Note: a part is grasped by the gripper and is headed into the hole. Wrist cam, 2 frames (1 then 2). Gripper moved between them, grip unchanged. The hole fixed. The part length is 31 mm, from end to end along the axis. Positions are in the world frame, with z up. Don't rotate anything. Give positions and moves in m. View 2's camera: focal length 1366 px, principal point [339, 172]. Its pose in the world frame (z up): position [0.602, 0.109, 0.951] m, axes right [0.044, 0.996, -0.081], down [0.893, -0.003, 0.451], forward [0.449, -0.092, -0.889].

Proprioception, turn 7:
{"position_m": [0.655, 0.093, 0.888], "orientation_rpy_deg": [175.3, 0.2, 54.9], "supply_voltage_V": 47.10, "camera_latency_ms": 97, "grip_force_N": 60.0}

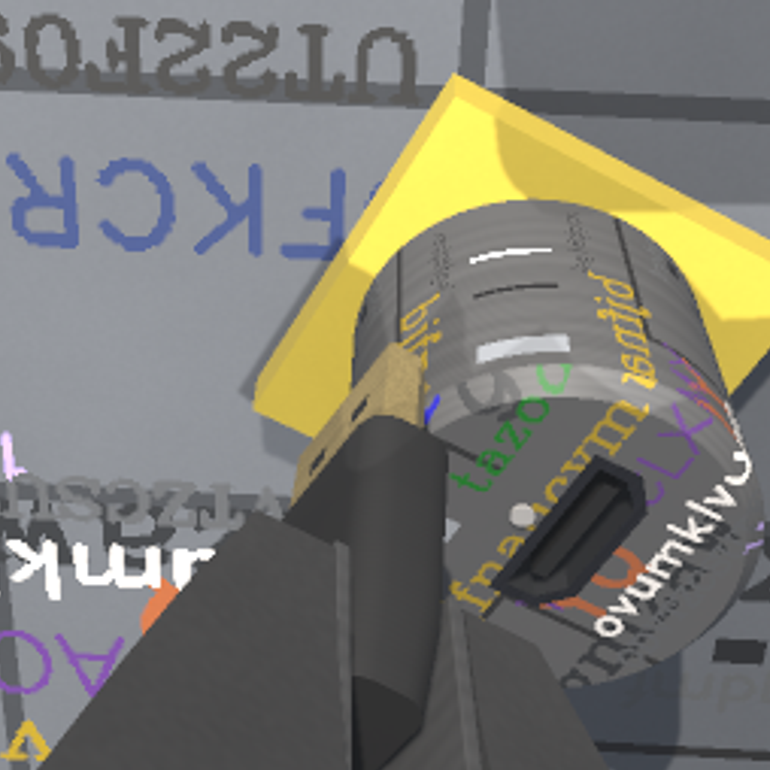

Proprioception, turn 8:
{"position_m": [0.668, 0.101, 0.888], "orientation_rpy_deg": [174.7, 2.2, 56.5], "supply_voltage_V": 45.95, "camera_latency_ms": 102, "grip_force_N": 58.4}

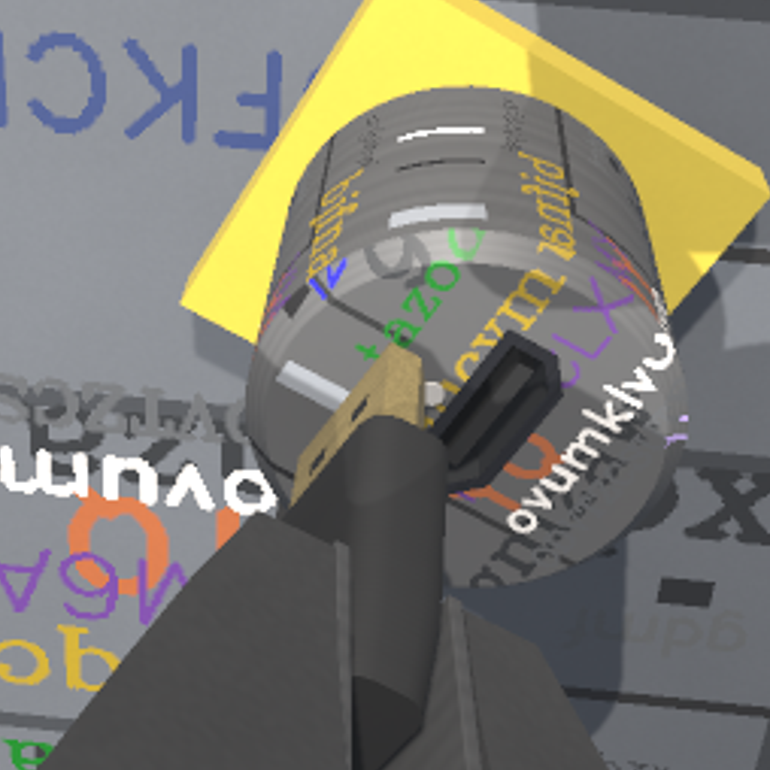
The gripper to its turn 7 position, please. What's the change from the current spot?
[-0.013, -0.008, 0.000]
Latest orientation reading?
[174.7, 2.2, 56.5]
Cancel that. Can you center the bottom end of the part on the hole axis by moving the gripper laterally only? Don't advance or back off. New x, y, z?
[0.670, 0.110, 0.888]
